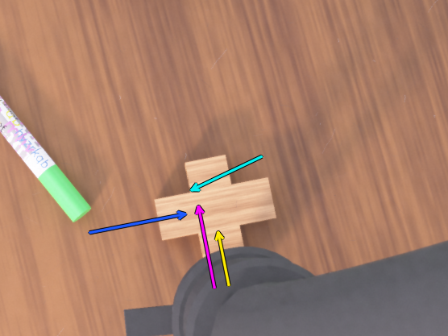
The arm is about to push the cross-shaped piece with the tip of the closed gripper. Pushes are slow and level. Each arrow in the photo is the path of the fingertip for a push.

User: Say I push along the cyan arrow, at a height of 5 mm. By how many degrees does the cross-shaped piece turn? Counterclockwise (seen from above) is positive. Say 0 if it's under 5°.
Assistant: 38

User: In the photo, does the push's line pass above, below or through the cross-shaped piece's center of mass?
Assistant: Above it

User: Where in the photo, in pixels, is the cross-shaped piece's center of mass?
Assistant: (214, 209)

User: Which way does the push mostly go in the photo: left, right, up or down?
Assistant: left

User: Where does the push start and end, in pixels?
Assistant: From (261, 156) to (191, 189)
